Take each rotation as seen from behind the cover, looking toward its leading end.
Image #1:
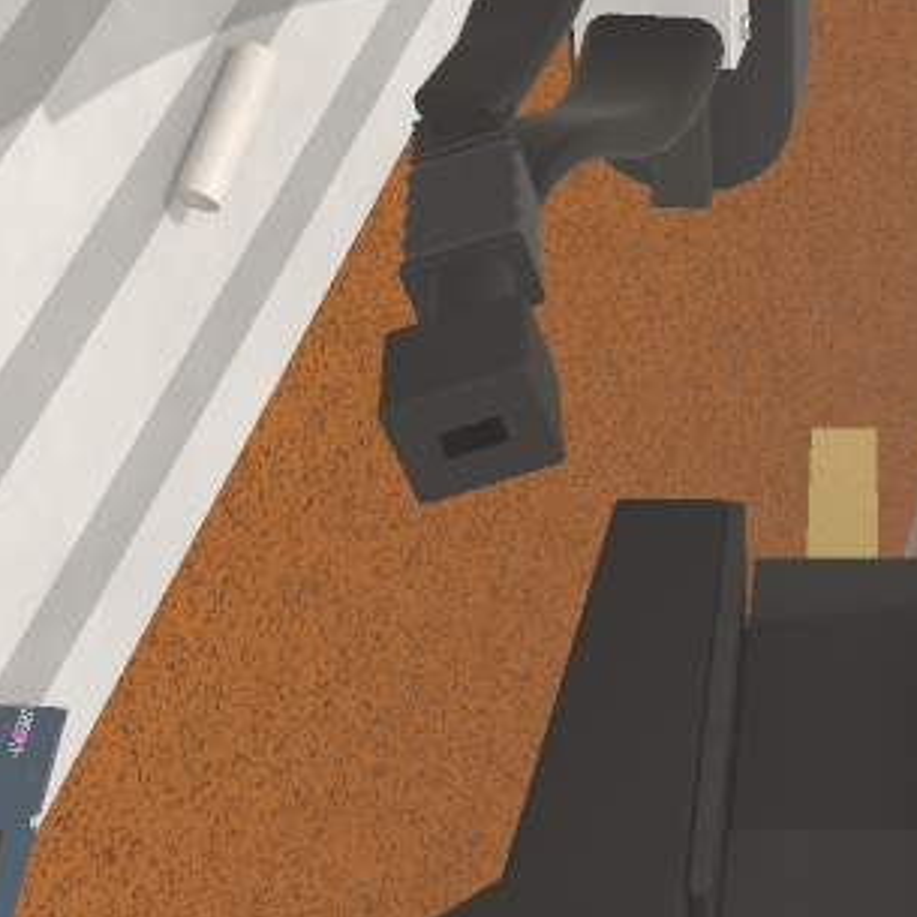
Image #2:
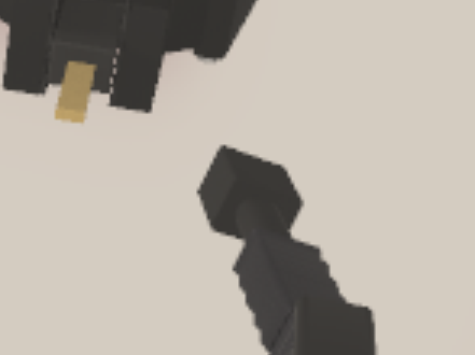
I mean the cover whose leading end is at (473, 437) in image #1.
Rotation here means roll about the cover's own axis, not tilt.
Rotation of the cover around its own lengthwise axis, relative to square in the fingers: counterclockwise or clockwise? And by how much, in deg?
clockwise, 15°
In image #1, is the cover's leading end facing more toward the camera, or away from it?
toward
